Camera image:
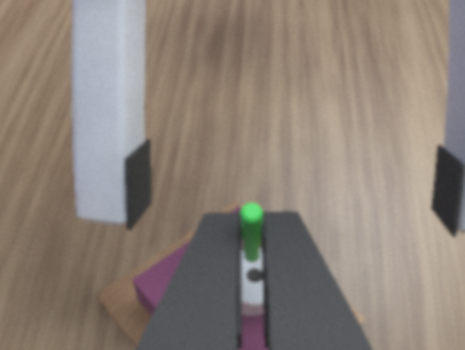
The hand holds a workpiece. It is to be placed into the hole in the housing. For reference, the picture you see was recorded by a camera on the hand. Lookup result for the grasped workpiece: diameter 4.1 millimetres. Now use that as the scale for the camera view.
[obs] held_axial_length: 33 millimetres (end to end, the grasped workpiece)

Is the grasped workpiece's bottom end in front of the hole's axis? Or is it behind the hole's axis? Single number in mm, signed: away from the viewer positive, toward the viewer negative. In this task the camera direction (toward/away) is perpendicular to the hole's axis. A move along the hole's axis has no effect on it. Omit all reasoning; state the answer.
0.7
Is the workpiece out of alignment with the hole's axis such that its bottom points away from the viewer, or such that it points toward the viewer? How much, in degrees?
Away, 9.1°
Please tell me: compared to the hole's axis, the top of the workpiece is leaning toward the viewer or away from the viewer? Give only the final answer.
Toward
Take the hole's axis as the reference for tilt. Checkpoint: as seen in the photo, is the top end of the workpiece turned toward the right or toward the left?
left
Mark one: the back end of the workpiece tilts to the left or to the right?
left
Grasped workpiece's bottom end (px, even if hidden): (251, 255)
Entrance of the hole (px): (254, 275)
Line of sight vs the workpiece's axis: 15.6°
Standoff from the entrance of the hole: 11.0 mm
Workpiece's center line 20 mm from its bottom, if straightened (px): (261, 221)
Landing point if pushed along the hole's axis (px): (247, 270)
